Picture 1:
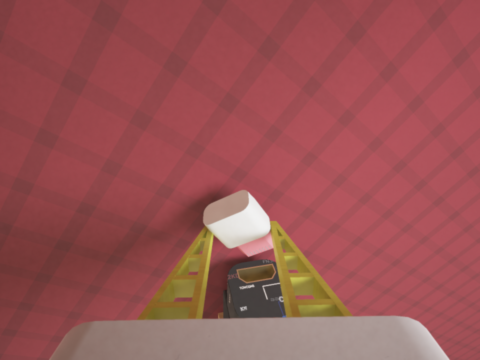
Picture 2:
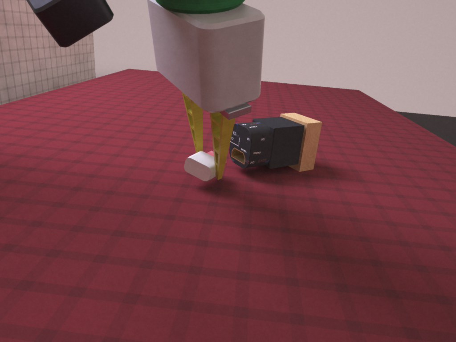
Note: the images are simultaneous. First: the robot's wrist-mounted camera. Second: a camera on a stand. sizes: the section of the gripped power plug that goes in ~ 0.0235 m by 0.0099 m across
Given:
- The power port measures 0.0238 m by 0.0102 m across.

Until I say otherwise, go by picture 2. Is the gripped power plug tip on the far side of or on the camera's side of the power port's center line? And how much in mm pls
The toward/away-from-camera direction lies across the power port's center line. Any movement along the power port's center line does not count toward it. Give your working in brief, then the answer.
Picture 2: tip at [217, 158], power port at [238, 155]
Picture 1: tip at [260, 245], power port at [257, 273]
Let g be the gap along the axis, d the offset away from picture 2's camera, and s the offset downward in picture 2
s ≈ 0.0 mm
In picture 2 it looks 21.7 mm out along the axis: 0.84 g + 0.55 d = 21.7
In picture 1 it looks 0.1 mm across the axis (right is positive): 0.72 d - 0.69 s = 0.1
Solving: g = 25.7 mm, d = 0.1 mm
So: Far side, 0.1 mm

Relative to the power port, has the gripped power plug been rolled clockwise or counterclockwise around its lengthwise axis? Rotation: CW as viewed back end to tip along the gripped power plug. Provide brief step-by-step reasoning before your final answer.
Across its tip, its midline runs from [207, 153] to [227, 163]
Matched to the power port, that would run from [206, 155] to [227, 160]
So it's rolled about 13° clockwise
So: Clockwise

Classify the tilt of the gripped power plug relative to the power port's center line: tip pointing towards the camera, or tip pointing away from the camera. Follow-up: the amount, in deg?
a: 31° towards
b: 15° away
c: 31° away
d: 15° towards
c
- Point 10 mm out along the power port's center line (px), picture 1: [258, 263]
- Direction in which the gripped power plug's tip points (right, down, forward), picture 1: [0.50, 0.64, 0.59]
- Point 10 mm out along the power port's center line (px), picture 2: [230, 156]
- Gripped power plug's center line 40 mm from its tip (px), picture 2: [197, 169]
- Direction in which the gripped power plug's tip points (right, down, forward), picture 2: [0.43, -0.29, 0.86]
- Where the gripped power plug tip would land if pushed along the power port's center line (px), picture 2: [238, 155]
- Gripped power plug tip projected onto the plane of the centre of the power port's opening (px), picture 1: [257, 273]
